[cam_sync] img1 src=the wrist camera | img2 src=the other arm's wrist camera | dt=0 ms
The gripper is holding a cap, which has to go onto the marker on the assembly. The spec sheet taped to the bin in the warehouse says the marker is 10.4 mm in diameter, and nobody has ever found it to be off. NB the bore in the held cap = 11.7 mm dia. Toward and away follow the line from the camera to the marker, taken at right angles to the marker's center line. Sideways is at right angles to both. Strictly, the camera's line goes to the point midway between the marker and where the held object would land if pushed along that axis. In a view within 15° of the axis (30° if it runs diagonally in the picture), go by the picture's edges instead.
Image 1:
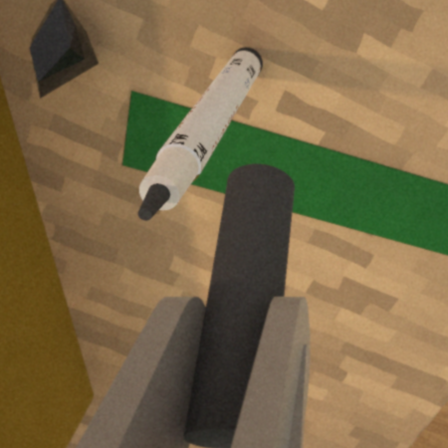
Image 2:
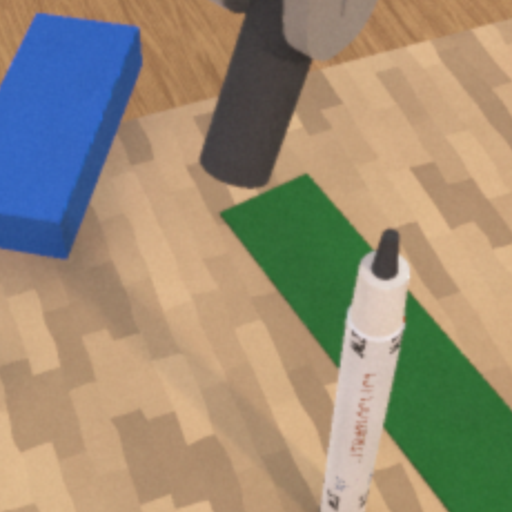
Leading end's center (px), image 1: (261, 183)
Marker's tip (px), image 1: (144, 214)
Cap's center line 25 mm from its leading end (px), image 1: (246, 293)
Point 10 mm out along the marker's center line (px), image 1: (128, 238)
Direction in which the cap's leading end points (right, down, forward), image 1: [0.00, -0.83, 0.55]
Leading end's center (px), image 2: (233, 170)
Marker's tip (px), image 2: (390, 234)
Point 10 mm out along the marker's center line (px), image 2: (397, 198)
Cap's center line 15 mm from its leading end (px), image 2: (258, 97)
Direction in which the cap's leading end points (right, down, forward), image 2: [-0.28, 0.82, 0.50]
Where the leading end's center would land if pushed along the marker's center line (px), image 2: (234, 193)
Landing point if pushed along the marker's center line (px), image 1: (266, 169)
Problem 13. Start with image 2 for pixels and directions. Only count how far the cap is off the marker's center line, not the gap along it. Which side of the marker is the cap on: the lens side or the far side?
the far side
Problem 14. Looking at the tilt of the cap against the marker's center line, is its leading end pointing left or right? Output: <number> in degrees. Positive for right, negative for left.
-14.8
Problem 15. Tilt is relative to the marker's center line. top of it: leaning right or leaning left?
right
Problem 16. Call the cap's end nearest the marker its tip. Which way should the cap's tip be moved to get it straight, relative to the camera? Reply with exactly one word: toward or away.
away
